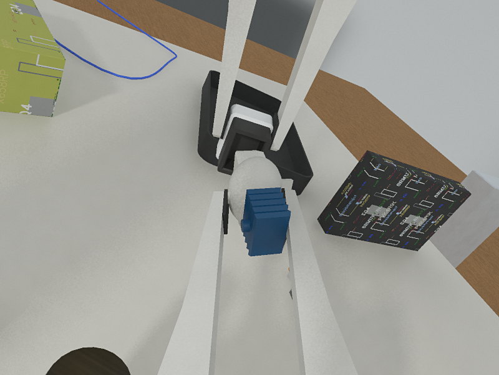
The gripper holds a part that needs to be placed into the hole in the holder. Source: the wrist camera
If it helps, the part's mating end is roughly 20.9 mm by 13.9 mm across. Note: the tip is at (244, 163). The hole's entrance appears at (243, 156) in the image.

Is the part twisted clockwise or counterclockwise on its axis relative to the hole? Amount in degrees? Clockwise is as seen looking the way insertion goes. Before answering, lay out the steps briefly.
Across its tip, its midline runs from (235, 163) to (254, 162)
Matched to the hole, that would run from (235, 161) to (253, 164)
So it's rolled about 14° counterclockwise
=> 14° counterclockwise
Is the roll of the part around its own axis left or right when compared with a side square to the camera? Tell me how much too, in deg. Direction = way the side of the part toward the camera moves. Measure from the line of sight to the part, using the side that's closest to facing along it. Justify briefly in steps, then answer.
Across its tip, its midline runs from (235, 163) to (254, 162)
Square to the camera, that would run from (235, 166) to (254, 159)
So it's rolled about 20° right
=> 20° right
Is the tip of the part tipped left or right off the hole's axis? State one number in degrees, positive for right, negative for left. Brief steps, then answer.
Tip at (244, 163)
50 mm back along its center line: (269, 235)
If it were straight, that would be at (244, 232)
The difference has a component of 25.4 px right
At about 2.45 px/mm, that's 25.4 / 2.45 = 10.4 mm
Its back end leans asin(10.4 / 50) = 12° that way, so its tip points left
=> -12
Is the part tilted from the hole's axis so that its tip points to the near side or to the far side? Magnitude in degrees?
3° to the near side
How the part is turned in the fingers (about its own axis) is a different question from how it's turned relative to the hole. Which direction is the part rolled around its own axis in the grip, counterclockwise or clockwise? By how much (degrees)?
7° clockwise
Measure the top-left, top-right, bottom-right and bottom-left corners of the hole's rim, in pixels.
(236, 134), (265, 143), (250, 176), (223, 168)
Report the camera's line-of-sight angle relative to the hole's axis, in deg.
33
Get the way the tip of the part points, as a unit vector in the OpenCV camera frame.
[-0.21, -0.64, 0.73]
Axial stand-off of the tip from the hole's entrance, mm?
6.1 mm
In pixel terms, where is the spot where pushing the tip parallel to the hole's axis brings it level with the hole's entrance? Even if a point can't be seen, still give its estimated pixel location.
(244, 156)
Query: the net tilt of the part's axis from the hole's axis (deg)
12
